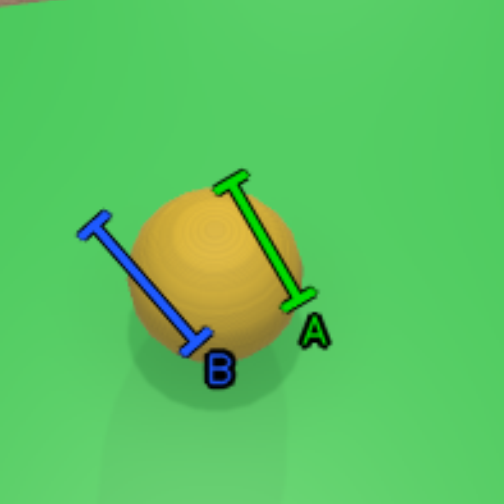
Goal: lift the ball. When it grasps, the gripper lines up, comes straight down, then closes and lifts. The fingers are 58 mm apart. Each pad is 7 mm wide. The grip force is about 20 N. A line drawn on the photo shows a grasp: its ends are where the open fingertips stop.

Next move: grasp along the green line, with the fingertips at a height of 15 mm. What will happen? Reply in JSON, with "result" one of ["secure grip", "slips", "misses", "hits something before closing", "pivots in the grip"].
{"result": "hits something before closing"}
